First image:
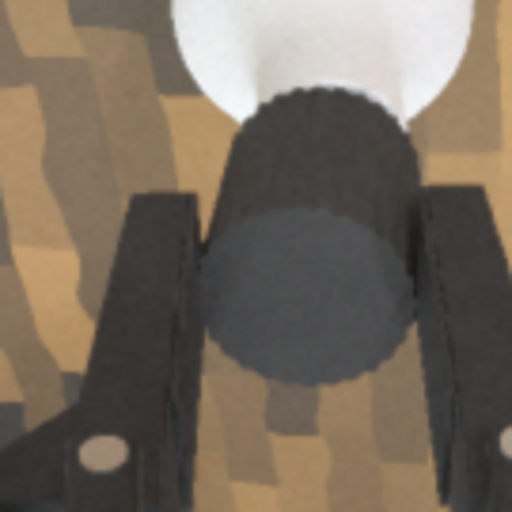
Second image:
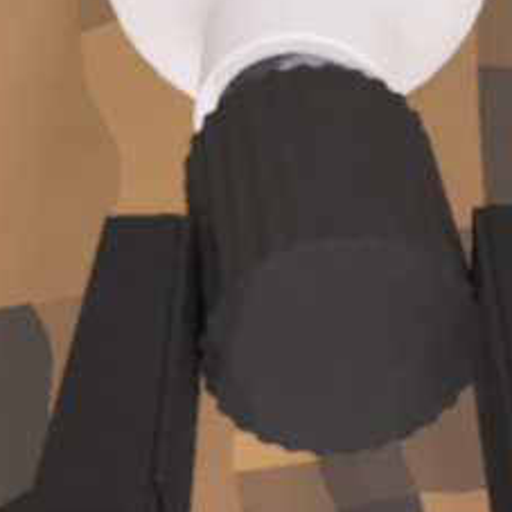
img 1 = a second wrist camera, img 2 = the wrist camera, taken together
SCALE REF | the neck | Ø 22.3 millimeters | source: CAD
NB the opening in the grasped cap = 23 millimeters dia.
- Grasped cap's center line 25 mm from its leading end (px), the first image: [308, 277]
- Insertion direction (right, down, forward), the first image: [0.00, -0.56, 0.83]
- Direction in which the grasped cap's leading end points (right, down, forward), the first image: [0.10, -0.53, 0.84]
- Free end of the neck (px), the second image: [296, 125]
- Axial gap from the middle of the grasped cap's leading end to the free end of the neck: 7.5 mm
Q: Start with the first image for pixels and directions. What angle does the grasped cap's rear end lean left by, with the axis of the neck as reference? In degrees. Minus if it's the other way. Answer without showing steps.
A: 6
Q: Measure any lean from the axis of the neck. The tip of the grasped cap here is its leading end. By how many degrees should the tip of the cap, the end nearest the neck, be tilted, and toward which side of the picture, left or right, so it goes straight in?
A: 6° to the left
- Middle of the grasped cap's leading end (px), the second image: [308, 171]
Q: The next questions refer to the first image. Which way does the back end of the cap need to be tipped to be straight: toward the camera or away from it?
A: The back end needs to be tipped away from the camera.
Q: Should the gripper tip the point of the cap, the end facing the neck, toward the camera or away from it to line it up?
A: Toward the camera
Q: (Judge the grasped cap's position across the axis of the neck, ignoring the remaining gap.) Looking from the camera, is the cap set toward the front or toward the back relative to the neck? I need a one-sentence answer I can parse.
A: It is set toward the front.
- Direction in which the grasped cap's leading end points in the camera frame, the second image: [-0.10, -0.58, 0.81]
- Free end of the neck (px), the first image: [331, 149]
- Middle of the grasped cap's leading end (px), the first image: [323, 171]
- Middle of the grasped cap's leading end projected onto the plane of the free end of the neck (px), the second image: [308, 134]
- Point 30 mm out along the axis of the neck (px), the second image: [295, 285]
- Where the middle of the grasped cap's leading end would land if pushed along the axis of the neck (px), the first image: [322, 142]
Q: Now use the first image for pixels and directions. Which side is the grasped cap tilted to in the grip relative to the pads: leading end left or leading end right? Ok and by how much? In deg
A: Right, 6°
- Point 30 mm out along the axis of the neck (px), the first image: [339, 277]
